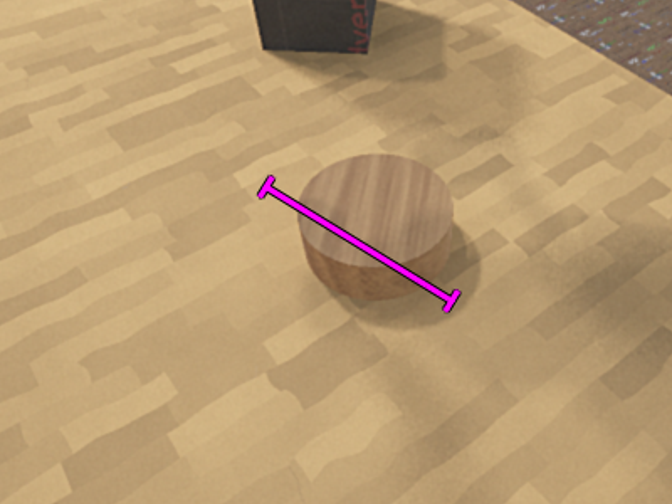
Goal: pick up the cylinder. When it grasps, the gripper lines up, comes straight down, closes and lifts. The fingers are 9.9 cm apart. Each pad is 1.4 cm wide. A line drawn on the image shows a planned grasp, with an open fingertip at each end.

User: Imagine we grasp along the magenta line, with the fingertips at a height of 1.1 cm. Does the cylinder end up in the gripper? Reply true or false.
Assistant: true
